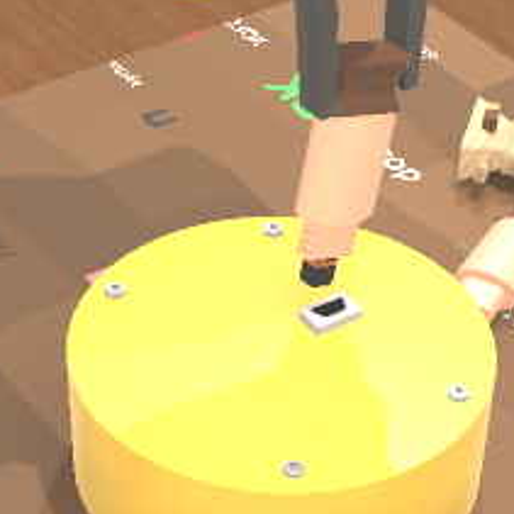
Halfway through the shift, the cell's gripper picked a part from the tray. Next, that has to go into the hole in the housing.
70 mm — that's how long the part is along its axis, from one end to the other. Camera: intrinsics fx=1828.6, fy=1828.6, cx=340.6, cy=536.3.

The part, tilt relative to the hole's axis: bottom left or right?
Left
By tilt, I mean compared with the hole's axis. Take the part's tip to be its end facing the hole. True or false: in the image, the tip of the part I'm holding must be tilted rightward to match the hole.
True
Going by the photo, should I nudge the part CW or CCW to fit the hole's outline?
Nudge it 11° CCW.
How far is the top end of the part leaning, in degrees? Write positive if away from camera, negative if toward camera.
+2°
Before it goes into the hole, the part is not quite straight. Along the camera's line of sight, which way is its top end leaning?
Away from the camera
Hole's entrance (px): [330, 308]
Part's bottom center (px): [318, 282]
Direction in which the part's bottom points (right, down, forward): [-0.19, 0.71, 0.68]
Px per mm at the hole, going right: 3.7
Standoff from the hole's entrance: 5.9 mm
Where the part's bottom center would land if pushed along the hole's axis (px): [317, 299]
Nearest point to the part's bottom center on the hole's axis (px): [332, 291]
